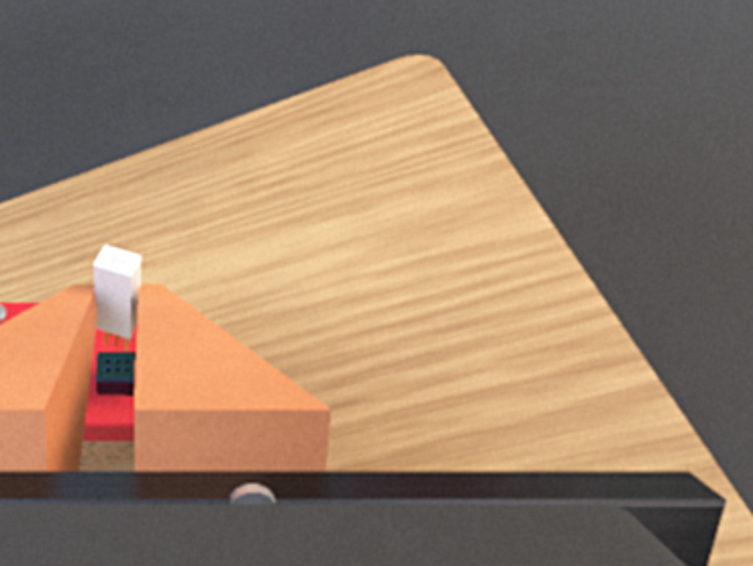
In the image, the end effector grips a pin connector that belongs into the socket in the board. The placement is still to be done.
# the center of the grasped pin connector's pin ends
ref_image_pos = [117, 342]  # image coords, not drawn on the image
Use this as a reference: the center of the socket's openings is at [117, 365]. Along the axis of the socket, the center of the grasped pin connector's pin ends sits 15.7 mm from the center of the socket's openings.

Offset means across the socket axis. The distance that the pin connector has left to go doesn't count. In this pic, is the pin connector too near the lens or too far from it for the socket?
Too near
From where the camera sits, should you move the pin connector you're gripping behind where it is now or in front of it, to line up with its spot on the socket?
Behind
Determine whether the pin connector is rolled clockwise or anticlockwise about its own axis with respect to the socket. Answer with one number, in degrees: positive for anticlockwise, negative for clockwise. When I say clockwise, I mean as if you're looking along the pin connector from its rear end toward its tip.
-20.0
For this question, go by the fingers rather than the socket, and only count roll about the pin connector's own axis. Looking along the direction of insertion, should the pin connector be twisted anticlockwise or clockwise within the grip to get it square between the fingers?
anticlockwise
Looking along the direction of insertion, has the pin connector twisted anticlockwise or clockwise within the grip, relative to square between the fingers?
clockwise
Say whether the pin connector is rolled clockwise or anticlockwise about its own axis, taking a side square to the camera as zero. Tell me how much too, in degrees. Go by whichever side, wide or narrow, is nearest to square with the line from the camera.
Clockwise, 21.6°
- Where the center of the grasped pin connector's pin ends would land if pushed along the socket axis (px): [119, 375]
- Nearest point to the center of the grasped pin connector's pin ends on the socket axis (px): [116, 331]
